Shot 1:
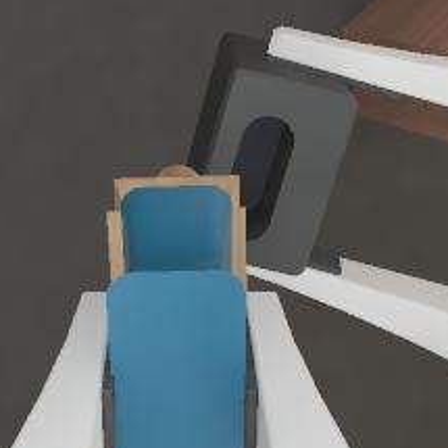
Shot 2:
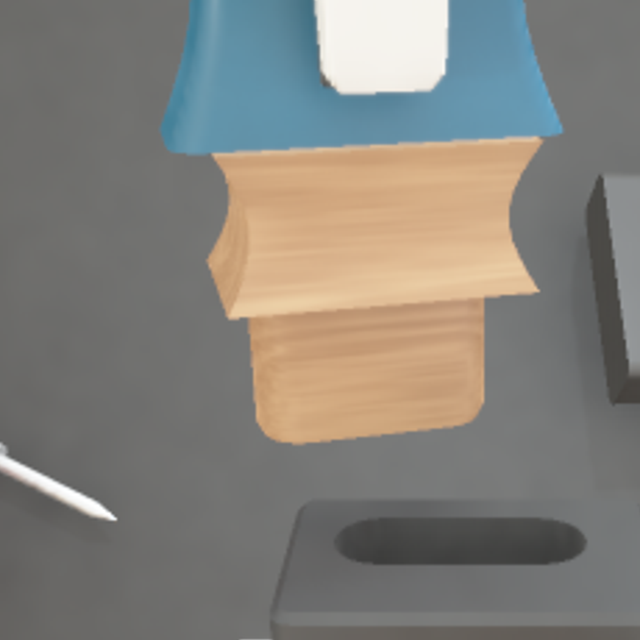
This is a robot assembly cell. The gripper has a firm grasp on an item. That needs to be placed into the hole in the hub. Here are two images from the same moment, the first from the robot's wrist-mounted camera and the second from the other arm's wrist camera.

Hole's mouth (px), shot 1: x=256, y=180
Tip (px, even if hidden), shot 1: x=179, y=226
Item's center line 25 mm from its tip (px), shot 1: x=179, y=278
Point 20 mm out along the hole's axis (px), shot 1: x=264, y=214
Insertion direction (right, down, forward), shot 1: [0.00, -0.32, 0.95]
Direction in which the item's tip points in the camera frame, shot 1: [0.00, -0.32, 0.95]
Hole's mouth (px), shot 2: x=460, y=540
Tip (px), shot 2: x=372, y=419
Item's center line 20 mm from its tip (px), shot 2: x=366, y=259
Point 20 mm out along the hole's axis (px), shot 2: x=460, y=378
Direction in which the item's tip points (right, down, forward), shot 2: [0.00, 0.90, 0.44]
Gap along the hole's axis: 9.1 mm
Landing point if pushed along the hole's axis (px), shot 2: x=374, y=486
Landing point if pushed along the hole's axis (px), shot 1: x=179, y=210
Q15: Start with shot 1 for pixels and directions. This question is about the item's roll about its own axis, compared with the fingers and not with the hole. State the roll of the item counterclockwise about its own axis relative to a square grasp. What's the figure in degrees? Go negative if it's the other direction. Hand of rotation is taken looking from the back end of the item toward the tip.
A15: 2
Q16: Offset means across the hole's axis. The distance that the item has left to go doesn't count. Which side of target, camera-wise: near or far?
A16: Far.
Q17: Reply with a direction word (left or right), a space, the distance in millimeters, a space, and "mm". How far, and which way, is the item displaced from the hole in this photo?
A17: left 17.2 mm
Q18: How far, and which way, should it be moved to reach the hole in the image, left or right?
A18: 17.2 mm right
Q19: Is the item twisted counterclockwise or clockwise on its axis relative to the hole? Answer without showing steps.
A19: Counterclockwise
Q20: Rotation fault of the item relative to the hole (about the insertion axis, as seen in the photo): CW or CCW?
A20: CCW
